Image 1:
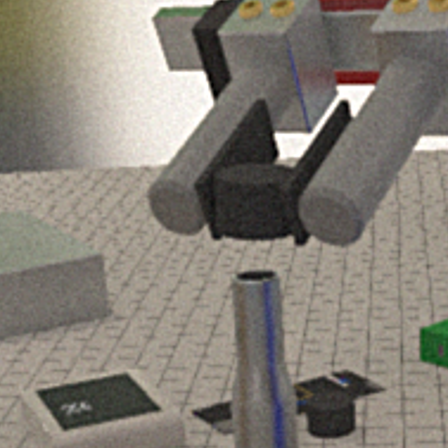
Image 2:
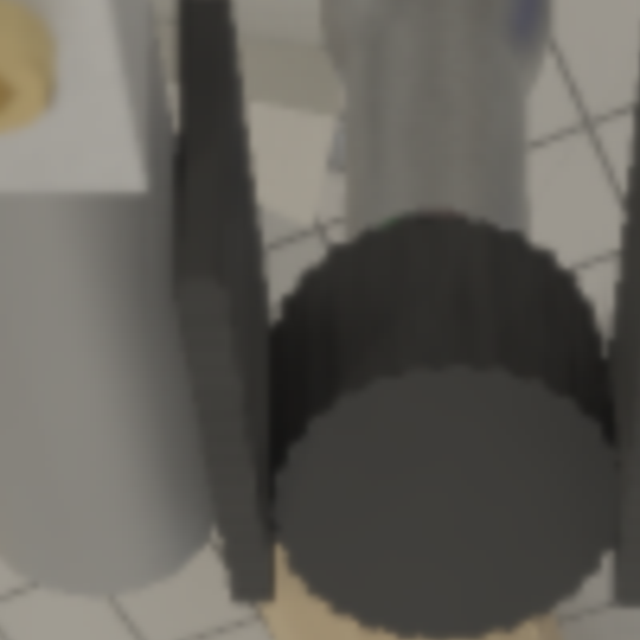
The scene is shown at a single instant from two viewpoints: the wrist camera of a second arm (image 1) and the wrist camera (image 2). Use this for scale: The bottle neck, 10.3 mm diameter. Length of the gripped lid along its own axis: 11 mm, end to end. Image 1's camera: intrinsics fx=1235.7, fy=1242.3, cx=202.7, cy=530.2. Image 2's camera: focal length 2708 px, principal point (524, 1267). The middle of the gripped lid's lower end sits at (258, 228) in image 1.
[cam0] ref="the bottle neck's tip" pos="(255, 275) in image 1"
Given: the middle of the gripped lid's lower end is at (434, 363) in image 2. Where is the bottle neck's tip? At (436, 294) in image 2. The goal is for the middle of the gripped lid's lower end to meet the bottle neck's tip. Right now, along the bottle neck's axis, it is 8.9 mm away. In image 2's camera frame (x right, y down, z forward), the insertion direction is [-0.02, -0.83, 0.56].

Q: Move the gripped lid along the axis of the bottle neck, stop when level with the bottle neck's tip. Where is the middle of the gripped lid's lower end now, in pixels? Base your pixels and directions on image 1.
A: (261, 272)
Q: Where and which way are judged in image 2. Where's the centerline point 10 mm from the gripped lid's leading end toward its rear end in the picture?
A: (447, 496)
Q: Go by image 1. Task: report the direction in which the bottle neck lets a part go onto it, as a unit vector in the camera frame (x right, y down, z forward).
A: [0.08, 0.89, 0.45]
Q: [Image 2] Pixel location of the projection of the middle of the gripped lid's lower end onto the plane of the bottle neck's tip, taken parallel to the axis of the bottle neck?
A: (434, 254)
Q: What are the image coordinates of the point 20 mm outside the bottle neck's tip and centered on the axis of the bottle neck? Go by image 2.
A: (436, 549)
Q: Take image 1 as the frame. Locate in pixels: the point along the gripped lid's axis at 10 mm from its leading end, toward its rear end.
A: (258, 178)
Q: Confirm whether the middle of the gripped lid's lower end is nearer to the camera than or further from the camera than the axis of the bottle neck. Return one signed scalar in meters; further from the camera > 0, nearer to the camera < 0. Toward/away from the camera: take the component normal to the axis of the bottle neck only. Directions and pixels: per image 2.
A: -0.002
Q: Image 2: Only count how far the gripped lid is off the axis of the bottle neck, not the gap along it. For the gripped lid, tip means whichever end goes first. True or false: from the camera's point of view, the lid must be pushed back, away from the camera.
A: True
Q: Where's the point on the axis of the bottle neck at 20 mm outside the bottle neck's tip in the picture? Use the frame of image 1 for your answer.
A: (249, 175)
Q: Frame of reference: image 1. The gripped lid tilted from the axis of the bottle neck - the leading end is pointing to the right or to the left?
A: Left
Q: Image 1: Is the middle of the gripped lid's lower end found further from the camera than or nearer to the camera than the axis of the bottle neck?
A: Further
